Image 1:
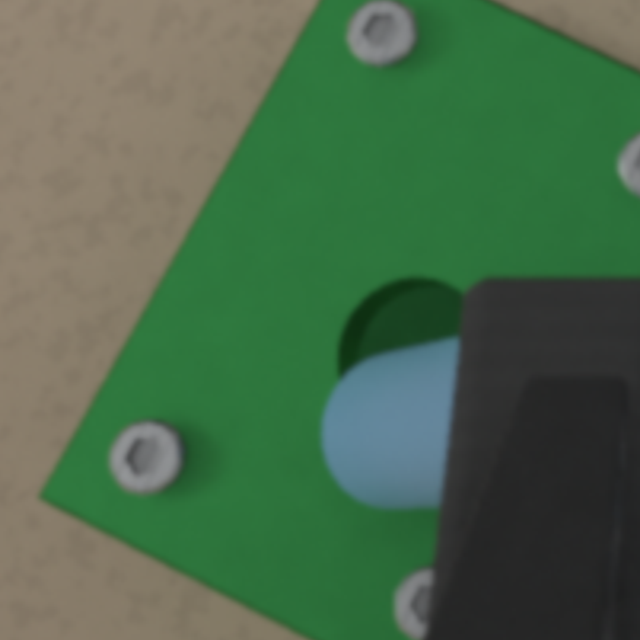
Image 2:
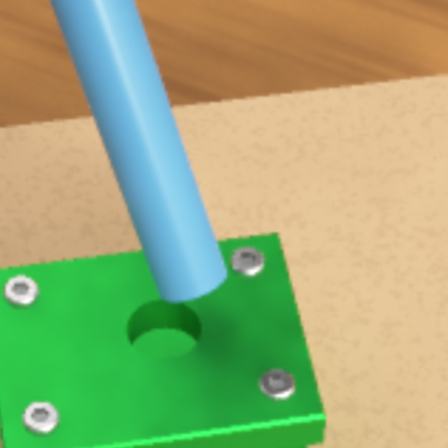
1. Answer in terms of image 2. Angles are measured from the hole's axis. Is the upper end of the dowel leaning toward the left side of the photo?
Yes

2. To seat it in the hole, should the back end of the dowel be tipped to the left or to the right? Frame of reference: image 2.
right

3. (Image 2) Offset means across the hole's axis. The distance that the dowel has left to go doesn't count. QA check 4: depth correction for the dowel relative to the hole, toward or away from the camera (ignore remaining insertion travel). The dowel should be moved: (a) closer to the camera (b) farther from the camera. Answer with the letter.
a

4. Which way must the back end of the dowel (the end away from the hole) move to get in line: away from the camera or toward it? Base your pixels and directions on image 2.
Toward it

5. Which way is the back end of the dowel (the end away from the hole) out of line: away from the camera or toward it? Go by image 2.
Away from the camera

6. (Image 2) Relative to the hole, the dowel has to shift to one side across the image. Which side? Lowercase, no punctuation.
left

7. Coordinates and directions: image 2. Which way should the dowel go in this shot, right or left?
It should go left.
